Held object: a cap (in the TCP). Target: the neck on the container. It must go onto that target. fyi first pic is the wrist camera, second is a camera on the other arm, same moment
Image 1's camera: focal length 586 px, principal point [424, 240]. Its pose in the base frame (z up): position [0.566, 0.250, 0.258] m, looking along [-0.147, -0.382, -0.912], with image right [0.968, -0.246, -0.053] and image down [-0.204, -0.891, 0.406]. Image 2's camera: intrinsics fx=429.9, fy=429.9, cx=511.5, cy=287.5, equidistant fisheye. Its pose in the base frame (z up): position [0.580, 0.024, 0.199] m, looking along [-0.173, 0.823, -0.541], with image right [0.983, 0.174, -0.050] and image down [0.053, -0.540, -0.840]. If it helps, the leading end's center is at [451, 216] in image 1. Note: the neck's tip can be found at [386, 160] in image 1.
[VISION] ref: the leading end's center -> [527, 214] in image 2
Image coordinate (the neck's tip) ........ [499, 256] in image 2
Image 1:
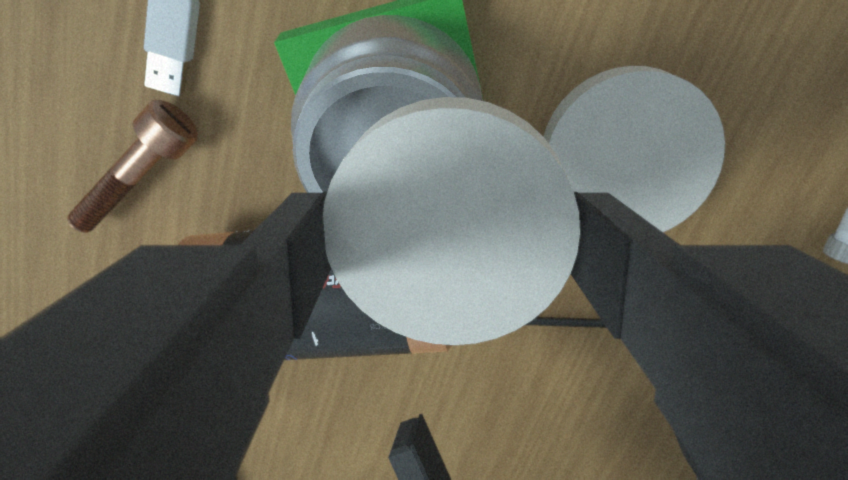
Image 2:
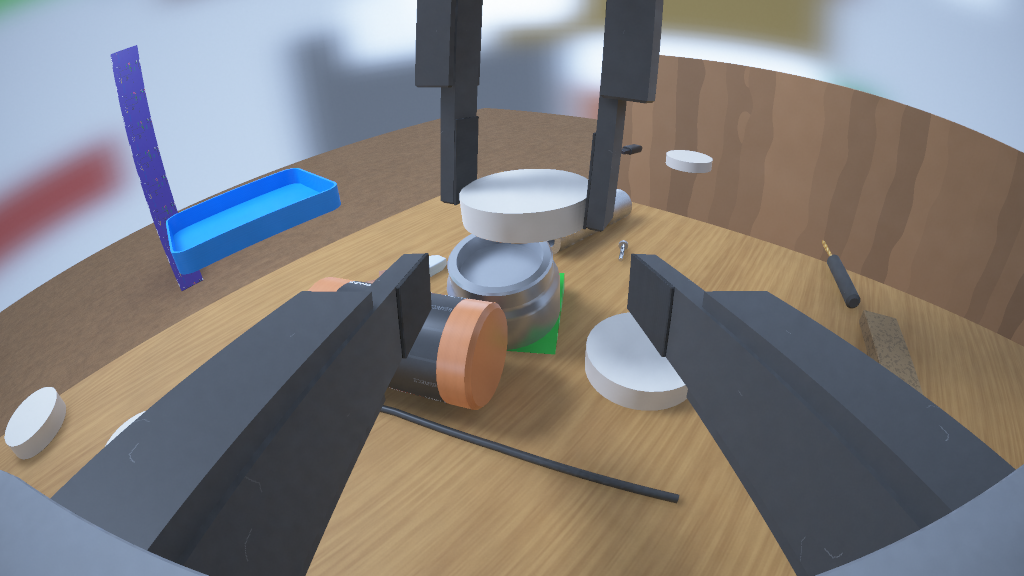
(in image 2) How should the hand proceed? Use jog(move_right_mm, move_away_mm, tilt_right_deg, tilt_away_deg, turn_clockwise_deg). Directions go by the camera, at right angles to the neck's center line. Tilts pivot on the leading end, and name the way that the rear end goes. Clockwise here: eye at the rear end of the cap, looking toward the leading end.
jog(-15.4, 8.0, -1, -13, 0)
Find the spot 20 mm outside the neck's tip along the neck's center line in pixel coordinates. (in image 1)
[382, 197]
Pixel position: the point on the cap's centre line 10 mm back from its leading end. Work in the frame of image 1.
[449, 232]
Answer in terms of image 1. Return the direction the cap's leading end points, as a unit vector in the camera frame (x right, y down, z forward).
[0.08, -0.41, 0.91]
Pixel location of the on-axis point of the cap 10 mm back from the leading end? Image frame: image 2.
[526, 193]
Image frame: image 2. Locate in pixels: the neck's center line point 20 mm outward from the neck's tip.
[495, 224]
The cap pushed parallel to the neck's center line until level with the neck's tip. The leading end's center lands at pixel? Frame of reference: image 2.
[531, 263]
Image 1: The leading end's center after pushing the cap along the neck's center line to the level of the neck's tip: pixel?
[447, 160]
